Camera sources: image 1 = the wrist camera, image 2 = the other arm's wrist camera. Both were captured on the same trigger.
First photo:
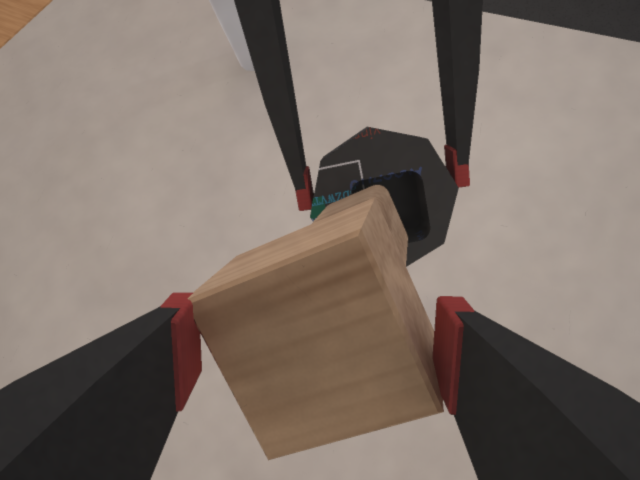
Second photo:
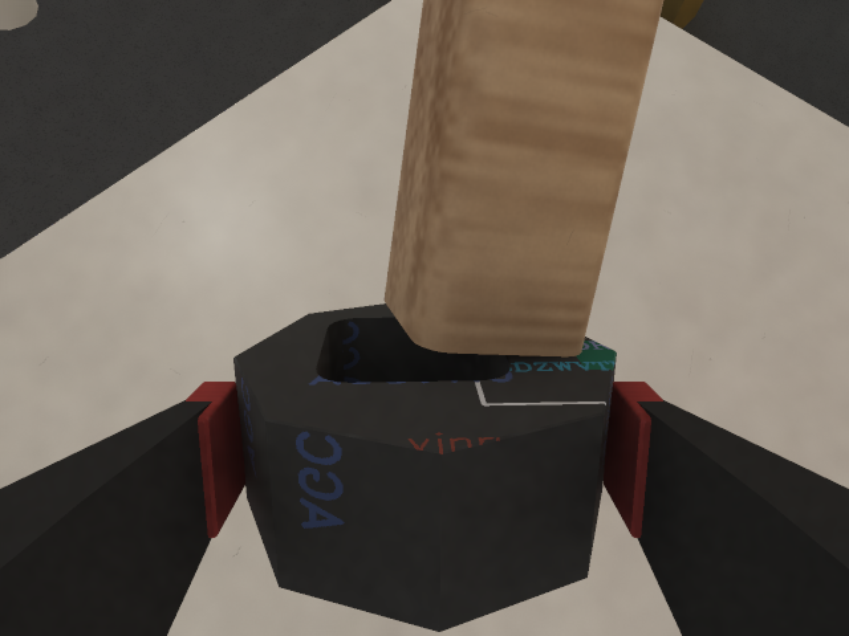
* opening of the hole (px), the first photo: x=390, y=210
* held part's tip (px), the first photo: x=365, y=226
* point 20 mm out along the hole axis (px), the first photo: x=394, y=219
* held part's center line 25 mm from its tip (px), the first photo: x=358, y=241
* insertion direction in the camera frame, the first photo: [0.06, -0.24, 0.97]
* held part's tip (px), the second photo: x=477, y=323
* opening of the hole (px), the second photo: x=411, y=345
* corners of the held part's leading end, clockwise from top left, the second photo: x=378, y=293, x=519, y=301, x=592, y=357, x=420, y=352
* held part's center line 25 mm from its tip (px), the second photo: x=501, y=189
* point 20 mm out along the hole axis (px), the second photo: x=411, y=236
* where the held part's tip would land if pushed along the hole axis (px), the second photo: x=477, y=336
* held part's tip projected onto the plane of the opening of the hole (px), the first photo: x=365, y=225
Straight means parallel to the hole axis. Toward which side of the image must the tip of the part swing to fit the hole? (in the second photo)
Right
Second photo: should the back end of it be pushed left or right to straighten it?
left
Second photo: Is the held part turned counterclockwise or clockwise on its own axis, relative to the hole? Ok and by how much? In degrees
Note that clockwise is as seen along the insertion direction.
13 deg counterclockwise
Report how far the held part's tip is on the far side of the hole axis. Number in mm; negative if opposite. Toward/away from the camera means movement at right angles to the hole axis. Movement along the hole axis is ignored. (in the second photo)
5.4
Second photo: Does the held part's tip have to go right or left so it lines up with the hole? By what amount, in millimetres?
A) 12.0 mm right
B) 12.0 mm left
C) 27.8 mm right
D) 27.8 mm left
B
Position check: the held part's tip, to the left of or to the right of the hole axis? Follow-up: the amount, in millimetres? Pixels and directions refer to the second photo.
12.0 mm right
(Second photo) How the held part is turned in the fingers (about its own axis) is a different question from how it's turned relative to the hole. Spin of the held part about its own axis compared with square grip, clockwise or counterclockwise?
counterclockwise
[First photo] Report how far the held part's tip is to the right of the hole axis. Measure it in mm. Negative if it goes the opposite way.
-11.3
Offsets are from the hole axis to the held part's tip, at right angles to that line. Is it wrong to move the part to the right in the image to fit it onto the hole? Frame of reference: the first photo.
No
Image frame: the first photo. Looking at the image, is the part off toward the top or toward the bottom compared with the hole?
It's off toward the bottom of the image.
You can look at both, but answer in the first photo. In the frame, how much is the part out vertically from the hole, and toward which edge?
6.9 mm, toward the bottom edge
